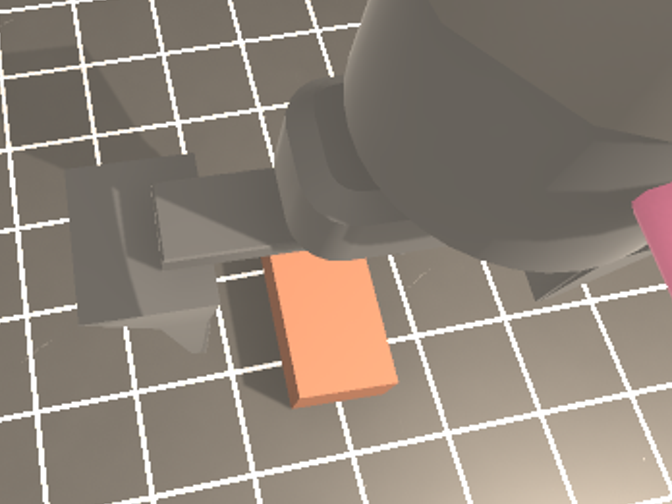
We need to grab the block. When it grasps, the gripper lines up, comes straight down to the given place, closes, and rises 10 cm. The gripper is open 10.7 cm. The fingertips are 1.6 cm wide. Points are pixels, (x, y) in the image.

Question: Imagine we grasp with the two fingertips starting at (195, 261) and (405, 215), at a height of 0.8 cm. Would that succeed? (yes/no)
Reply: yes
